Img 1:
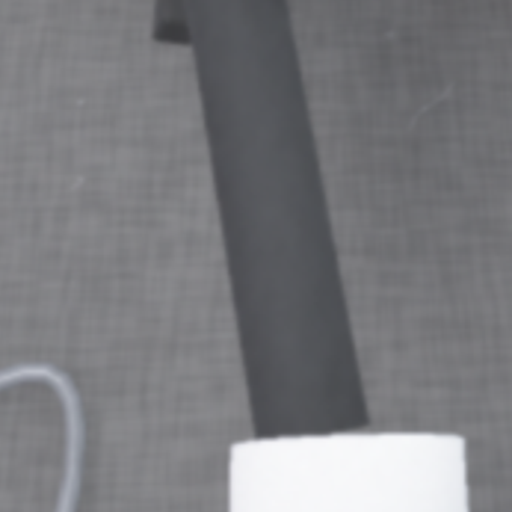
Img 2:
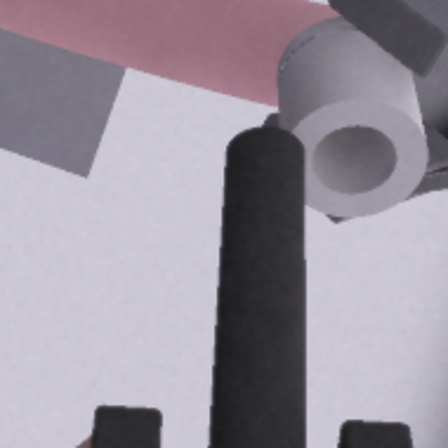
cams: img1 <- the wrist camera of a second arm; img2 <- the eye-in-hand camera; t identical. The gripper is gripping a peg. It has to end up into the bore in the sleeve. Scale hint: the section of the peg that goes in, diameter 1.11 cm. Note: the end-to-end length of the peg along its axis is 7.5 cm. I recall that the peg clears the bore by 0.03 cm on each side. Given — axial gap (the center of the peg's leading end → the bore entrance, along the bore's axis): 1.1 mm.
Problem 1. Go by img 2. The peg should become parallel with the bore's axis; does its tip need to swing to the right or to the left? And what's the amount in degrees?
Left, 3°
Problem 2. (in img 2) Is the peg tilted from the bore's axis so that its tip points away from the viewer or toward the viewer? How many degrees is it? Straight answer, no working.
Toward, 10°
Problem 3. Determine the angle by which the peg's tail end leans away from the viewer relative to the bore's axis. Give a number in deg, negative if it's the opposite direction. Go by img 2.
+10
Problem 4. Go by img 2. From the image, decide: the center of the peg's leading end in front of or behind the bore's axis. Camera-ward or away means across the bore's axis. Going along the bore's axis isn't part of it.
In front
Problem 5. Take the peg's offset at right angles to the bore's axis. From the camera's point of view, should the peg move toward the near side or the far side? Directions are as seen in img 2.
Toward the far side.
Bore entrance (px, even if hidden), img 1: (347, 443)
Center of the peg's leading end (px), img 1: (314, 438)
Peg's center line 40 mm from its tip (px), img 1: (243, 41)
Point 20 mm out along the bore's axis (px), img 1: (341, 209)
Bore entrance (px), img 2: (354, 160)
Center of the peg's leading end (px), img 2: (265, 155)
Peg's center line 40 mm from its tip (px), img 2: (258, 393)
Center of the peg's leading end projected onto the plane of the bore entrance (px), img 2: (265, 150)
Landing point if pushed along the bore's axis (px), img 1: (314, 451)
